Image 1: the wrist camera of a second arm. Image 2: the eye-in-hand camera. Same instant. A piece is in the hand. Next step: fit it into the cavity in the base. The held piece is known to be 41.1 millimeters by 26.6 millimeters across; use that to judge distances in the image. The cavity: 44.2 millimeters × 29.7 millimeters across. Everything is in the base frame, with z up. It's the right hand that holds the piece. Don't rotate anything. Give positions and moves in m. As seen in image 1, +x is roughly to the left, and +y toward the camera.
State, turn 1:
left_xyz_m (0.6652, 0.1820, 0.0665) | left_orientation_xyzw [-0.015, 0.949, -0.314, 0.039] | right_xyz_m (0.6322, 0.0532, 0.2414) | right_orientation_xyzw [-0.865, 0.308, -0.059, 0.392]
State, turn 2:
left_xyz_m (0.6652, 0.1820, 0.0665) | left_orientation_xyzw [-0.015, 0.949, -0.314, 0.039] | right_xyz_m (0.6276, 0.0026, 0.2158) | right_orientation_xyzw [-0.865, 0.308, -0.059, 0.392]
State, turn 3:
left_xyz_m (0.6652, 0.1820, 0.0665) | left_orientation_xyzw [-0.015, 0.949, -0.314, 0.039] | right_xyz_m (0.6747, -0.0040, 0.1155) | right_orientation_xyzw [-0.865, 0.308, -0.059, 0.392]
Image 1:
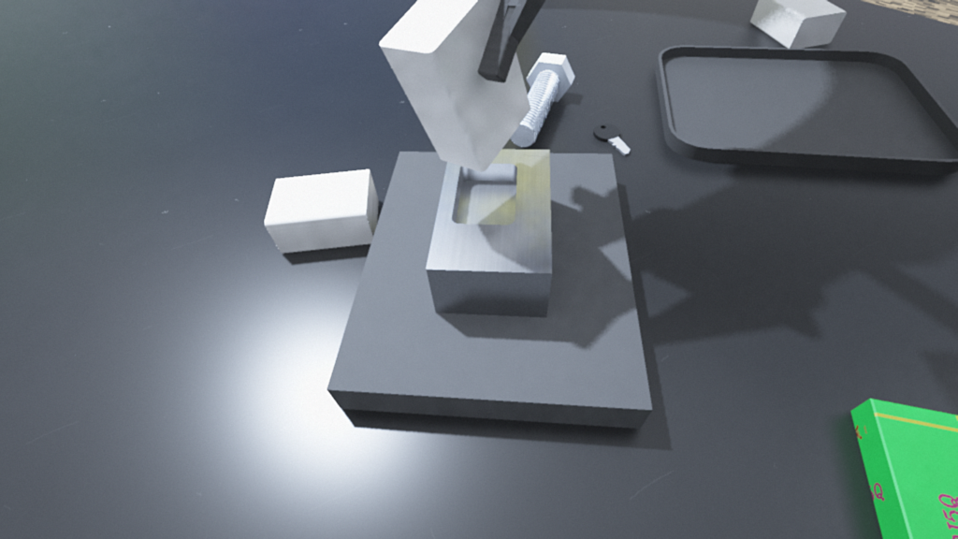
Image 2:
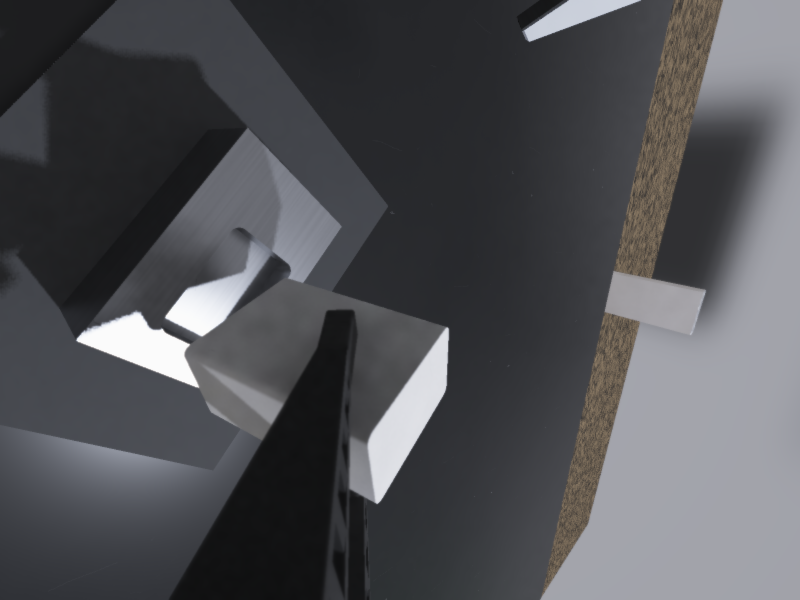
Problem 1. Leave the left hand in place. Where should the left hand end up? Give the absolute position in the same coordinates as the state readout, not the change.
(0.6652, 0.1820, 0.0665)
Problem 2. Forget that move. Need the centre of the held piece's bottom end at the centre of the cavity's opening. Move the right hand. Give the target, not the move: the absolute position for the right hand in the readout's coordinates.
(0.6753, 0.0051, 0.0882)
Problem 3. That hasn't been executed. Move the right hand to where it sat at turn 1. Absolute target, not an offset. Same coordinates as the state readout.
(0.6322, 0.0532, 0.2414)
